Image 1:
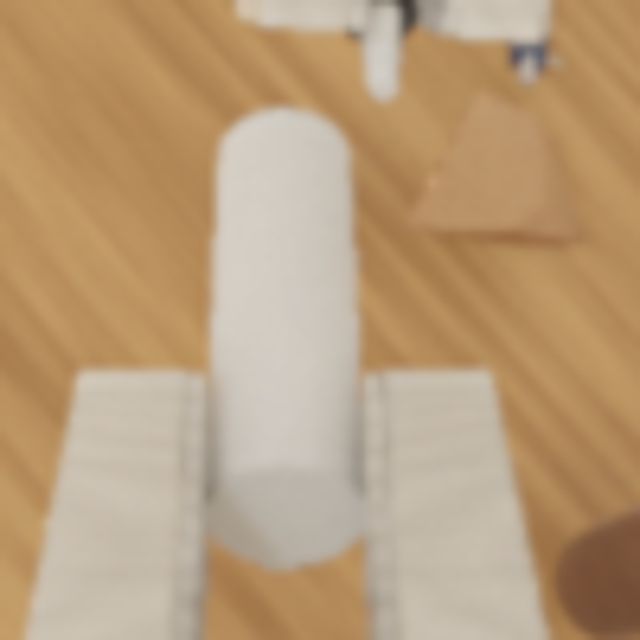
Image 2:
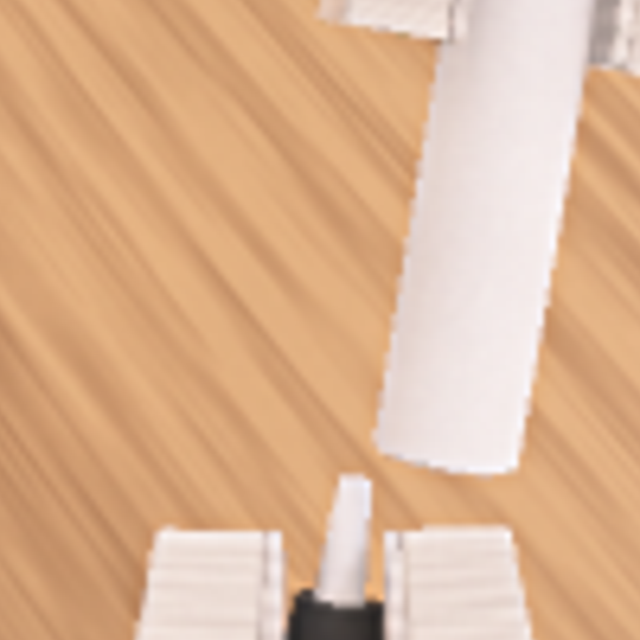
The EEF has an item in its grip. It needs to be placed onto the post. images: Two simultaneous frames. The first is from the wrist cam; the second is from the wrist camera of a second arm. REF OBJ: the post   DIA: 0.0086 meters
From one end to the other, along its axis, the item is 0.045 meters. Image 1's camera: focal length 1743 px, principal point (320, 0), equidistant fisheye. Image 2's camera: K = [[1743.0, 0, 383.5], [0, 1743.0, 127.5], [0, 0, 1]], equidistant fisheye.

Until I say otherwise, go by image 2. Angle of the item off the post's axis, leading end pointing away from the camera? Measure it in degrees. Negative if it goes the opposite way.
7
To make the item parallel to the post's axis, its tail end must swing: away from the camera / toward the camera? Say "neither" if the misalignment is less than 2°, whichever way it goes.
Away
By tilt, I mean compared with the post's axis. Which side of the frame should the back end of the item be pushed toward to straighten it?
Left
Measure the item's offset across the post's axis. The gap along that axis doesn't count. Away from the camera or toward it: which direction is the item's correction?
Toward the camera.
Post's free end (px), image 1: (383, 89)
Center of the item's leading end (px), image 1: (284, 159)
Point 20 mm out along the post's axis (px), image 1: (393, 250)
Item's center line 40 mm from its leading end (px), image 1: (285, 473)
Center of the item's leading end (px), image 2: (445, 456)
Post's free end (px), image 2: (355, 478)
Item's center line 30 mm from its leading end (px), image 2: (503, 115)
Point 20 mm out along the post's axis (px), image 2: (388, 235)
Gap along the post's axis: 1.9 mm
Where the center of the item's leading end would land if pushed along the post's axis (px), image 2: (442, 478)
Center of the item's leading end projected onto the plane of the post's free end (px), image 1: (284, 144)
